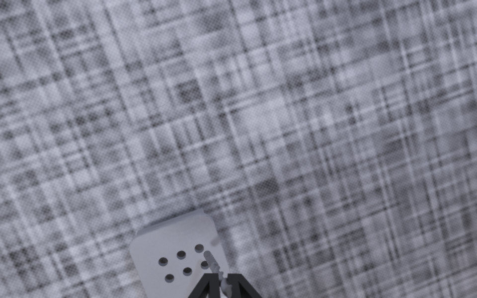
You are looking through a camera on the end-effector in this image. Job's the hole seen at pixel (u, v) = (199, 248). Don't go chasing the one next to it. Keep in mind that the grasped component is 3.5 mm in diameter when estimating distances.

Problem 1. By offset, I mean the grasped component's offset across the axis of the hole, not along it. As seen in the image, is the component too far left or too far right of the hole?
Too far right
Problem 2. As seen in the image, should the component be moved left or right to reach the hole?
Left
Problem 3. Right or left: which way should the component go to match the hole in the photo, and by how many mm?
Left, 3.3 mm
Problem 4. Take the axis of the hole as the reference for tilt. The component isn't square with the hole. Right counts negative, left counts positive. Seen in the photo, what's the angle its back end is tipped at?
-4°
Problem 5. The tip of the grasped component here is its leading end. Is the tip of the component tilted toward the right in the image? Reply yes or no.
no
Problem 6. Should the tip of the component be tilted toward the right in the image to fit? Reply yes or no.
yes
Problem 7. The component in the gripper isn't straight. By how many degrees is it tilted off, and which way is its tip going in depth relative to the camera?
13°, tip away from the camera
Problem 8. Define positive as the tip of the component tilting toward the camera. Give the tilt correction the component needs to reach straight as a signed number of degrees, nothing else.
13
